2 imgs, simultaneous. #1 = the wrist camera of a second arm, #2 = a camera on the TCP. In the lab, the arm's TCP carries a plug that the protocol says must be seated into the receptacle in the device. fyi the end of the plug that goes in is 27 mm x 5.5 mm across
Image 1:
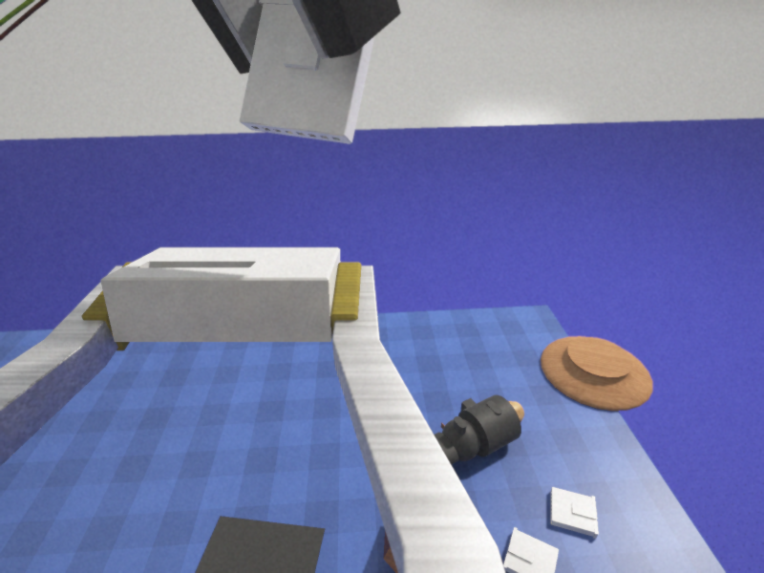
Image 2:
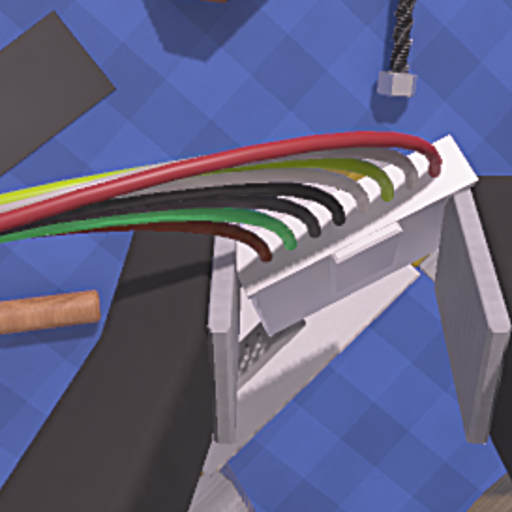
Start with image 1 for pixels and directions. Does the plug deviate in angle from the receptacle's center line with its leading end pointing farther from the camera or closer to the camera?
closer
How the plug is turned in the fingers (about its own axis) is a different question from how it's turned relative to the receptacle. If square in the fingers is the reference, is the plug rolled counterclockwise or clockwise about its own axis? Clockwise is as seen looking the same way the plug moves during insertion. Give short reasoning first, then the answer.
Across its leading end, its midline runs from (244, 126) to (348, 140)
Square in the fingers, that would run from (262, 135) to (332, 129)
So it's rolled about 27° counterclockwise
So: counterclockwise
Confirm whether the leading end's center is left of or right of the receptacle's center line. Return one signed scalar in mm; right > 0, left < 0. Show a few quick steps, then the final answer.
Leading end at (294, 133), receptacle at (197, 264)
Gap along the axis ≈ 30.8 mm
Pushed straight in, it lands at (302, 260)
Its miss has a component of 104.7 px right
Scale that way ≈ 4.13 px/mm
Offset = 104.7 / 4.13 = 25.4 mm
So: 25.4
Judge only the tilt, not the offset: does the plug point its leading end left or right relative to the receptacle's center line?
left
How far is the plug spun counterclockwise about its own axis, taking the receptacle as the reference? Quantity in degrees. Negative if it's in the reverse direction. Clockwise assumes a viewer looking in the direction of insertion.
-17
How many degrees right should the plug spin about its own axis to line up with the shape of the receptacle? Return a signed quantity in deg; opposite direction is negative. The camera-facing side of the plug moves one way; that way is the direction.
17
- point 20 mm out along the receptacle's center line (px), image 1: (185, 182)
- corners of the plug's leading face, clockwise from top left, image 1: (238, 121), (344, 136), (352, 144), (250, 130)
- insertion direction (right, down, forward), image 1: [0.00, 0.94, 0.33]
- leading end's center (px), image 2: (345, 275)
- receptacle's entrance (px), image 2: (239, 365)
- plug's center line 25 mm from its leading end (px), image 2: (350, 225)
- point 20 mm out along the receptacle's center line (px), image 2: (235, 396)
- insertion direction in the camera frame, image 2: [0.00, -0.02, 1.00]
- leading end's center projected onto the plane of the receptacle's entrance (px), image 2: (331, 251)
